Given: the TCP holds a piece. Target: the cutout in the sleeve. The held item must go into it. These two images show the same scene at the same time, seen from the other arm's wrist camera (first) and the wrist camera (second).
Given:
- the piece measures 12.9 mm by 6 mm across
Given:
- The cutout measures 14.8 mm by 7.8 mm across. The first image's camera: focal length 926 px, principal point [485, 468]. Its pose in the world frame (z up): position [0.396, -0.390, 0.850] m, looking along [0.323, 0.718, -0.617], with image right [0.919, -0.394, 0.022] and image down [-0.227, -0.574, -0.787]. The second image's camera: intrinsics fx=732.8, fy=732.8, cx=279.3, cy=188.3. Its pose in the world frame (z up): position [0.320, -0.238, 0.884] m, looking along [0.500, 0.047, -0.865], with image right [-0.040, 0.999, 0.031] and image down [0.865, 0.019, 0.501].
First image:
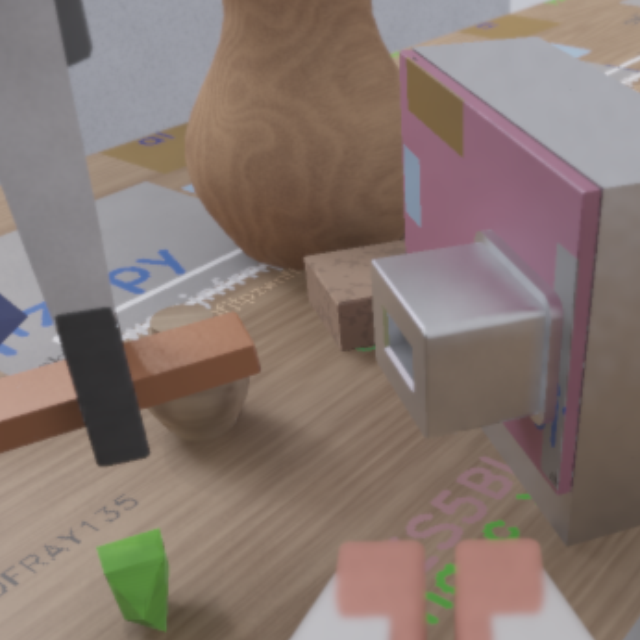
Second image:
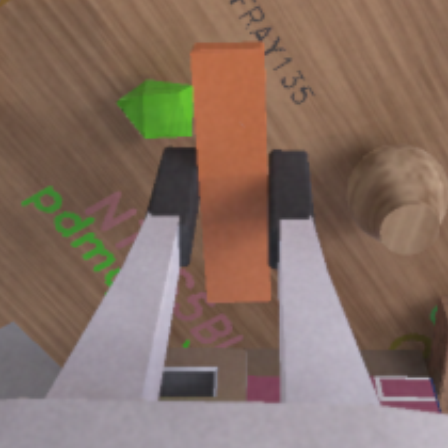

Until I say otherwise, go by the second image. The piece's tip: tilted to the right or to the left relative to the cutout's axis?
Right
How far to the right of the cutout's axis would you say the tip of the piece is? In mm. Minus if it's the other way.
12.7
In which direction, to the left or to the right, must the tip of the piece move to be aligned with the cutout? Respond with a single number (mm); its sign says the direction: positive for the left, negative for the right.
12.7
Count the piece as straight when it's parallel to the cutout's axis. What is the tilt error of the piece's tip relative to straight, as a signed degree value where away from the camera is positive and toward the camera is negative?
-6°
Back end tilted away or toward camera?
away
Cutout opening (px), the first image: [397, 348]
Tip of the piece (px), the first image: [249, 341]
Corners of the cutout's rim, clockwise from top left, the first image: [383, 310], [410, 349], [412, 387], [385, 347]
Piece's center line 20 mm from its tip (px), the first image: [138, 374]
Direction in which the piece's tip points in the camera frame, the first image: [0.89, -0.33, 0.30]
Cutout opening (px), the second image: [181, 381]
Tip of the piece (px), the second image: [239, 295]
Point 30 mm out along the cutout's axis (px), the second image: [176, 272]
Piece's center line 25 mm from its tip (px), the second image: [234, 186]
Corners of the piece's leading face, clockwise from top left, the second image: [211, 289], [268, 288], [268, 301], [210, 302]
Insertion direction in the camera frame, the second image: [-0.04, 0.87, 0.50]
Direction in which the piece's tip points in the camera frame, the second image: [0.02, 0.91, 0.42]
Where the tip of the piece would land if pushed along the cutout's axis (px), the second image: [238, 380]
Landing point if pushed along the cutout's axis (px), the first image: [375, 317]
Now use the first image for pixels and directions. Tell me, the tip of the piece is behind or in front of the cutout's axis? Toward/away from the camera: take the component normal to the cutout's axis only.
Behind
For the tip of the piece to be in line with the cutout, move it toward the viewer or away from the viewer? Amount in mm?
11.2 mm toward
